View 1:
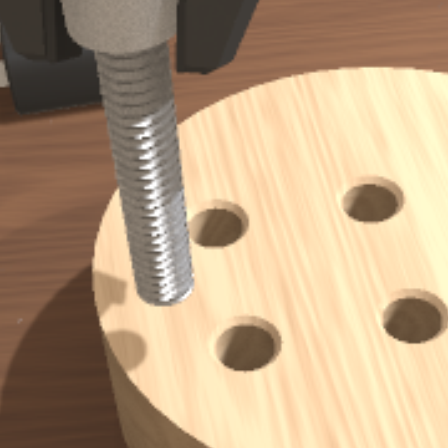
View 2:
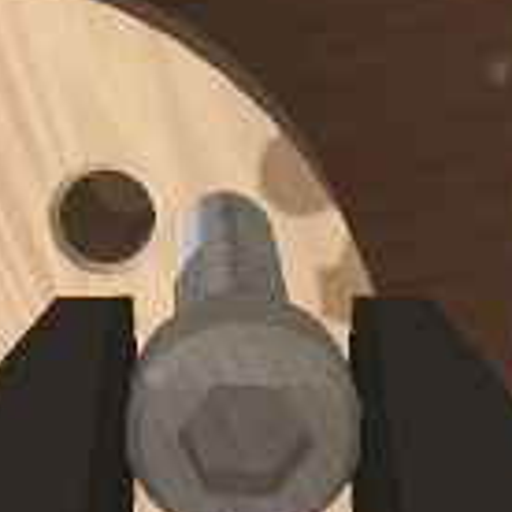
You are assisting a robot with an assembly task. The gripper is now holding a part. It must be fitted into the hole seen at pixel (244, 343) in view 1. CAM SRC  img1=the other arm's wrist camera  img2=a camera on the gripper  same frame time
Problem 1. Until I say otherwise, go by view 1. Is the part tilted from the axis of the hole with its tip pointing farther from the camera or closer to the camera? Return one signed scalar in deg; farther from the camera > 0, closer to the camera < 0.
-3

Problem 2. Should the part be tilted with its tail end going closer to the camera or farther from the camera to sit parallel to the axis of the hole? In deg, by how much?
3 deg closer

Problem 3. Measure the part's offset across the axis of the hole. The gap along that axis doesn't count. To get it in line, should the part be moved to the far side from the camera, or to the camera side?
To the camera side, 3.2 mm.

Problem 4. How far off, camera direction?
3.2 mm too far from the camera.

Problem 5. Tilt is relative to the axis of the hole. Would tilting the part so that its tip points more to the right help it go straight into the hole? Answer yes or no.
no

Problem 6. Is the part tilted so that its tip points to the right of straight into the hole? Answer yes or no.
yes
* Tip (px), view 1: (165, 287)
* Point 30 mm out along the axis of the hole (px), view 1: (243, 230)
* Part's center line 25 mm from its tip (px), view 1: (149, 177)
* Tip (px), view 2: (224, 237)
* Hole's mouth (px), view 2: (106, 218)
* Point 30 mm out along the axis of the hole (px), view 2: (79, 272)
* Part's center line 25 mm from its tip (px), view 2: (230, 299)
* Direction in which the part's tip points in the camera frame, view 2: [-0.04, -0.26, 0.97]
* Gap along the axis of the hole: 14.3 mm
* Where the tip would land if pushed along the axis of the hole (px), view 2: (226, 214)
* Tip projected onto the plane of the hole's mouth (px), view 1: (170, 336)

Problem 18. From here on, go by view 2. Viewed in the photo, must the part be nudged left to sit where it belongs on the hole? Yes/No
Yes

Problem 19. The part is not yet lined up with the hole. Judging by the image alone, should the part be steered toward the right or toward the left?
Toward the left
